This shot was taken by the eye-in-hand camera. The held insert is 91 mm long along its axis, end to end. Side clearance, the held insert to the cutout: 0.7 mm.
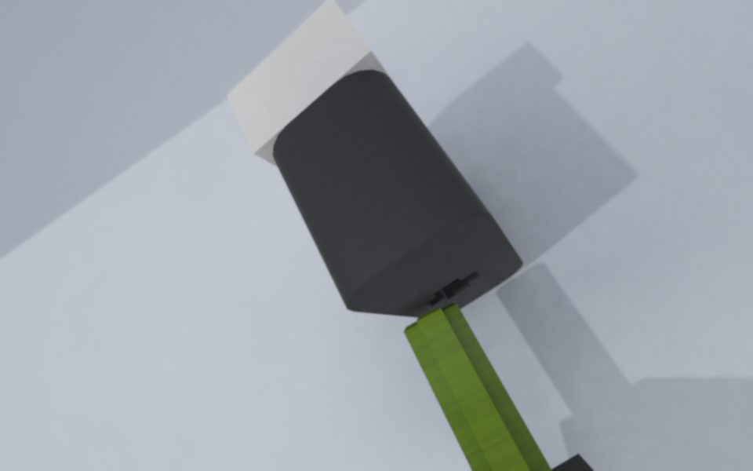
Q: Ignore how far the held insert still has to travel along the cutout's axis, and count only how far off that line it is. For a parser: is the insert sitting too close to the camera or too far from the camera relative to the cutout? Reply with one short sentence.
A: It is too close to the camera.
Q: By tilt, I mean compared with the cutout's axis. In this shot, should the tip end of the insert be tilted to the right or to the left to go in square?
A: It should be tilted to the left.
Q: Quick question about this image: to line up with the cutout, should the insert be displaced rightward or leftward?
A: It should be displaced rightward.
